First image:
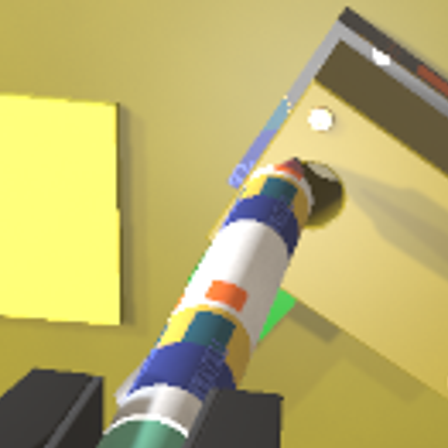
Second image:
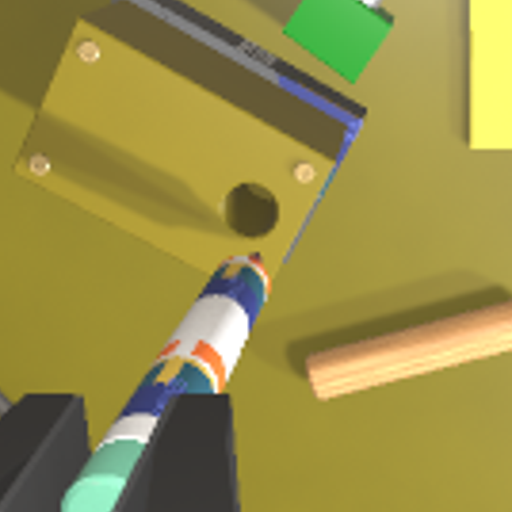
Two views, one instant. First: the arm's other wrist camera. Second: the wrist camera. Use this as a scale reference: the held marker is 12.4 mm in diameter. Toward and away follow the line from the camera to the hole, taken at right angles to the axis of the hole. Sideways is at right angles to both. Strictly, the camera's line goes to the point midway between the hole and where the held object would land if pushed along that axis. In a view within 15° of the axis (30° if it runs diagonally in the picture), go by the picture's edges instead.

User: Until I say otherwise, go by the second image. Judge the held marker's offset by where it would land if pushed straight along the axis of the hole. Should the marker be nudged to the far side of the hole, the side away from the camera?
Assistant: No
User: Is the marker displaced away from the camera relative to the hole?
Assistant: Yes
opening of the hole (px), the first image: (310, 195)
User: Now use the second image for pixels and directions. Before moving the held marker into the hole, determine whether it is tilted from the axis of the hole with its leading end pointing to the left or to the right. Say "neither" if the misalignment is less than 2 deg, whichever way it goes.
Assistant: neither
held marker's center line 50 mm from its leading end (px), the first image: (253, 248)
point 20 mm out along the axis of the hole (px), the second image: (236, 234)
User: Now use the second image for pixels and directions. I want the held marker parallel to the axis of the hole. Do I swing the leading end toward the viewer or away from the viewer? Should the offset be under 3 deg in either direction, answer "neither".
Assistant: neither
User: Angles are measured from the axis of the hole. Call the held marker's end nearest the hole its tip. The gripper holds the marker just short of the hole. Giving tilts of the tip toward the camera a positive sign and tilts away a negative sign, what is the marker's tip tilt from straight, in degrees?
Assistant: -2°
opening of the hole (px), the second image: (249, 211)
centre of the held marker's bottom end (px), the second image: (257, 254)
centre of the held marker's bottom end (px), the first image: (296, 160)
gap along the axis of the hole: 0.0067 m
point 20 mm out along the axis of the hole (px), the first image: (296, 225)
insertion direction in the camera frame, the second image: [0.00, -0.41, 0.91]
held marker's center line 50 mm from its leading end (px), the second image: (220, 319)
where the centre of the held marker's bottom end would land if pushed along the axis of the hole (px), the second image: (261, 246)
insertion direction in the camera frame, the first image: [0.00, -0.40, 0.91]
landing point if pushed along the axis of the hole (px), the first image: (301, 151)
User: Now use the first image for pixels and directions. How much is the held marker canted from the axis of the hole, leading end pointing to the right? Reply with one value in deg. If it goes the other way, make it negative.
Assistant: -1
